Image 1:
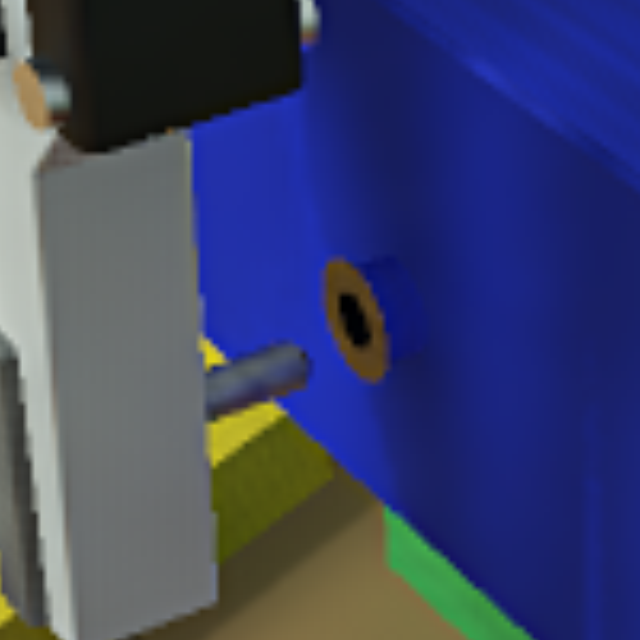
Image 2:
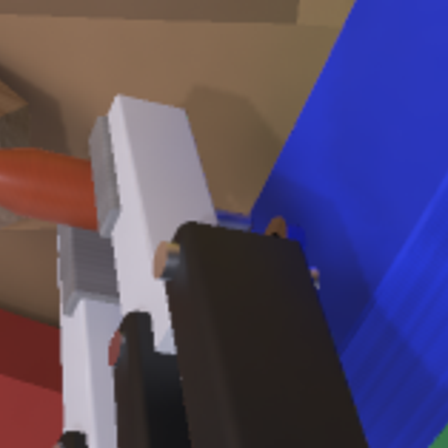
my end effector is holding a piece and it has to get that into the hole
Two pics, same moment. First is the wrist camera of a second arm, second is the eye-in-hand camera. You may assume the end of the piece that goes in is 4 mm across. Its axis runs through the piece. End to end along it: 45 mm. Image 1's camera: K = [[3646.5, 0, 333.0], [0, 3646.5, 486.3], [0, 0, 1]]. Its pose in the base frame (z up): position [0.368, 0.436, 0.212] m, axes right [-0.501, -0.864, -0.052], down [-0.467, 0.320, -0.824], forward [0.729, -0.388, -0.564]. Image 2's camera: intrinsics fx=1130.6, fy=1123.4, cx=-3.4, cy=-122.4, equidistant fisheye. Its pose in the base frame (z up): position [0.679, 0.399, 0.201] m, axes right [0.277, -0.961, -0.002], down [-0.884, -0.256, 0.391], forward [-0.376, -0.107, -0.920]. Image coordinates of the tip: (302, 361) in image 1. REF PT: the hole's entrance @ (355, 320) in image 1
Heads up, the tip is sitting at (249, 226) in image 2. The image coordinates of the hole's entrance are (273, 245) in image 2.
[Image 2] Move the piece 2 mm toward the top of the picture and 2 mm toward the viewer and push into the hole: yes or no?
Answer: No. That move goes the wrong way. Move the piece 2 mm toward the bottom of the picture and 2 mm toward the viewer. Then push it straight in.
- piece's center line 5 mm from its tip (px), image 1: (244, 382)
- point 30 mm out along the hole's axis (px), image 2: (98, 212)
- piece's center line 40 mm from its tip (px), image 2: (10, 178)
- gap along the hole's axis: 4 mm
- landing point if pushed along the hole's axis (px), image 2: (272, 231)
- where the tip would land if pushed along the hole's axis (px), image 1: (350, 344)
